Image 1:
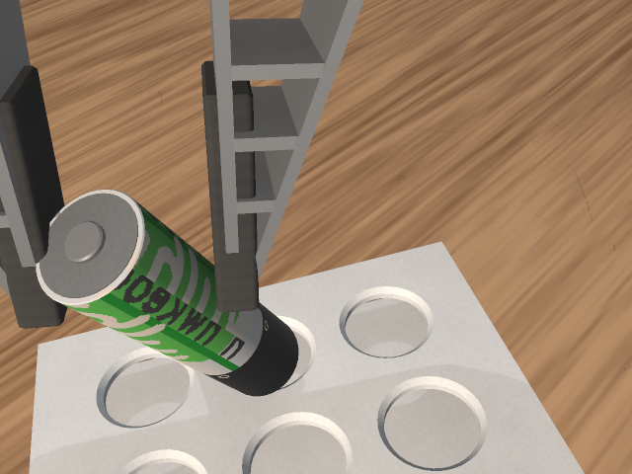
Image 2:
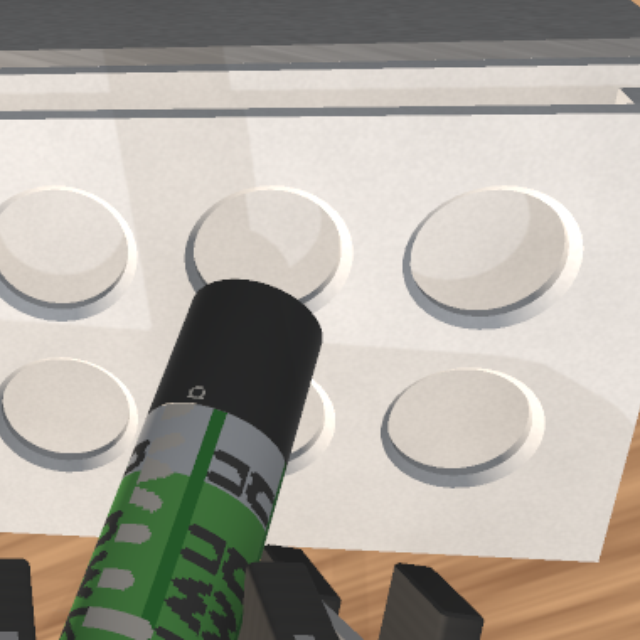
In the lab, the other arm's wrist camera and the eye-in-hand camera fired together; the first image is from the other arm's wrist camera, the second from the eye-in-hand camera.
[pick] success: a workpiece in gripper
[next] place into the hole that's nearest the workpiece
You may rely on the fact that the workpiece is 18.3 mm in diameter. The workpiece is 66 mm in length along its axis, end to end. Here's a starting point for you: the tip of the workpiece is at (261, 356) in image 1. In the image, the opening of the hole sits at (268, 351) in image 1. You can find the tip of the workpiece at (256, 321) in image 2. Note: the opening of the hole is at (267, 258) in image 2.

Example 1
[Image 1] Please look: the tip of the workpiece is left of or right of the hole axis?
Left
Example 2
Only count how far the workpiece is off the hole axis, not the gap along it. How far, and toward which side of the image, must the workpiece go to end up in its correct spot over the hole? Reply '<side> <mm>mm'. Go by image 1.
right 1.8mm
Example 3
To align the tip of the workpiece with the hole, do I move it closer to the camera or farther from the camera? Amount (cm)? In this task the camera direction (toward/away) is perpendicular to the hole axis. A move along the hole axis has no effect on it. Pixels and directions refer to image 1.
Farther, 0.63 cm
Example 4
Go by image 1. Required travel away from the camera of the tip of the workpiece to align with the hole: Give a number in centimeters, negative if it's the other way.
0.63
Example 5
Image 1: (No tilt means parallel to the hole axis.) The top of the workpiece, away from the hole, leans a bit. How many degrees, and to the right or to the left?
18° to the left
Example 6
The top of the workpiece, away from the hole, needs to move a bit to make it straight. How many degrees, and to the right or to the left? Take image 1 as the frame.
18° to the right
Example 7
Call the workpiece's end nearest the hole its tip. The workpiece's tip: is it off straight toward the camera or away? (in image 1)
Away, by 19°.
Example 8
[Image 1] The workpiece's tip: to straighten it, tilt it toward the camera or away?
Toward, by 19°.
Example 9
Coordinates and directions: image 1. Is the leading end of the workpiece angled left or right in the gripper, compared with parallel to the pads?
Right
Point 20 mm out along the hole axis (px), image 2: (283, 341)
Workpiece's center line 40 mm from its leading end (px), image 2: (167, 582)
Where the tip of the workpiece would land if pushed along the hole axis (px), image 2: (251, 294)
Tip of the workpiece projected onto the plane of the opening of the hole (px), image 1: (265, 374)
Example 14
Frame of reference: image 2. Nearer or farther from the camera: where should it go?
nearer
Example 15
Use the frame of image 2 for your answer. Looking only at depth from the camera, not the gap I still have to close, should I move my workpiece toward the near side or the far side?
Toward the near side.
